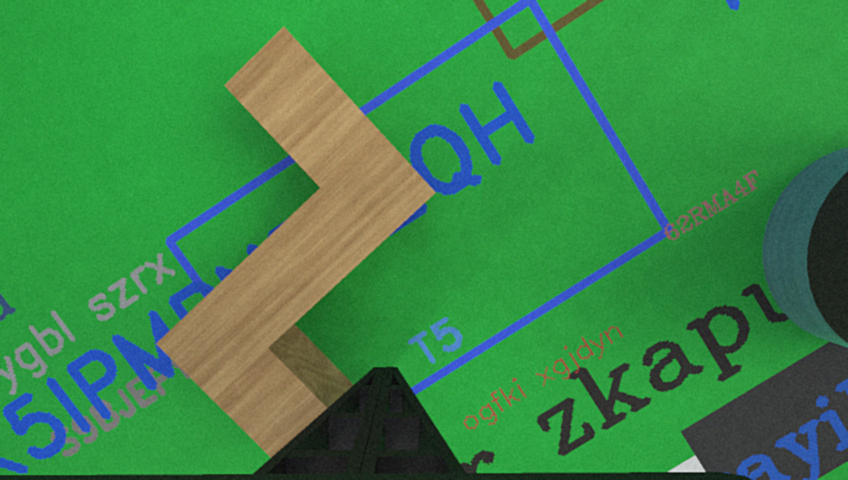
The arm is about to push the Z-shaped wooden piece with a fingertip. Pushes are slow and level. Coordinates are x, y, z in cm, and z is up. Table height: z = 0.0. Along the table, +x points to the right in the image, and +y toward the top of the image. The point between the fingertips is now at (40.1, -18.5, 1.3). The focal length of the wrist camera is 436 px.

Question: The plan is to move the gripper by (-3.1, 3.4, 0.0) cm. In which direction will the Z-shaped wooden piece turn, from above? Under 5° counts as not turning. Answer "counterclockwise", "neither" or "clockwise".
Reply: clockwise
